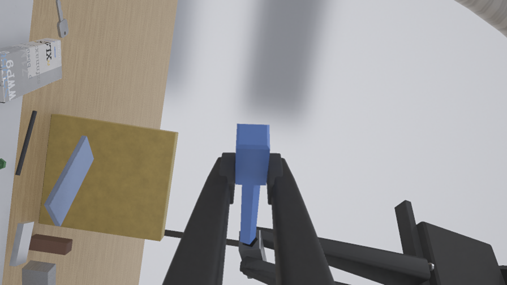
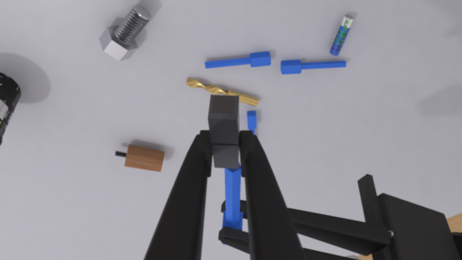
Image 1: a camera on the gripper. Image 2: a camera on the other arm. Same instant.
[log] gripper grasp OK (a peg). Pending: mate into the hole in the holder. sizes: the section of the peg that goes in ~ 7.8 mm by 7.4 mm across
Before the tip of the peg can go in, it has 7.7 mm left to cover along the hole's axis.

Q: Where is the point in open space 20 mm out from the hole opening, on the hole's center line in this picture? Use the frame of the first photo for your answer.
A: (244, 220)
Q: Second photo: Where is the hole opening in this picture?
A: (227, 157)
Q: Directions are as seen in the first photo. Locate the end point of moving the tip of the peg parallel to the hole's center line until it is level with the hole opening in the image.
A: (248, 244)
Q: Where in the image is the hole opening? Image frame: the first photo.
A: (249, 239)
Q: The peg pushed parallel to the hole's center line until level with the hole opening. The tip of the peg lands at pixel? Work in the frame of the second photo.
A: (232, 157)
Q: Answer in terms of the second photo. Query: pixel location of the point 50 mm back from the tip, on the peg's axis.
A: (232, 218)
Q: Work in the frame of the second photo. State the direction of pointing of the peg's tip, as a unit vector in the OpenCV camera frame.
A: [0.00, -0.68, -0.74]
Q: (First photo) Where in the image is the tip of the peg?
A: (247, 237)
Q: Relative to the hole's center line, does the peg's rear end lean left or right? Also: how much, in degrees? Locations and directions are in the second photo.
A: left, 2°
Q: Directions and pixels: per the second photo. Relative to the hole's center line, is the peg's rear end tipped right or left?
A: left
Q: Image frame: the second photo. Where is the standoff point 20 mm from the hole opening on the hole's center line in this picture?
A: (228, 177)
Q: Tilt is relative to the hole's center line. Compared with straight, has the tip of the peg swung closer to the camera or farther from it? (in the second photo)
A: farther
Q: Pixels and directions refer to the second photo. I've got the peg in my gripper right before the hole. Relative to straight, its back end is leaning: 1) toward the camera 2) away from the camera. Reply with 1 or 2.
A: 1
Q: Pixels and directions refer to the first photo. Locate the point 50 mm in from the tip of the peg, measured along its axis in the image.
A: (250, 176)
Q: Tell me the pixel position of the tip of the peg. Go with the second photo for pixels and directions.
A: (233, 165)
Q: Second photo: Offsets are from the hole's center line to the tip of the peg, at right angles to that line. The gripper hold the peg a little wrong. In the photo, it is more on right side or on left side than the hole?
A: Right side
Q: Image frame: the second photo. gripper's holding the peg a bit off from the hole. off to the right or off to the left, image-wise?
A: to the right
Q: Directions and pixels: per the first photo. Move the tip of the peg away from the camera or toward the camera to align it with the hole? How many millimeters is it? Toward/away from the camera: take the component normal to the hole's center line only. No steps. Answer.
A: away, 2.3 mm
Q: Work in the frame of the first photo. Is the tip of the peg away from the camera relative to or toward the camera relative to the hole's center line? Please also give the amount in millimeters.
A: toward, 2.3 mm
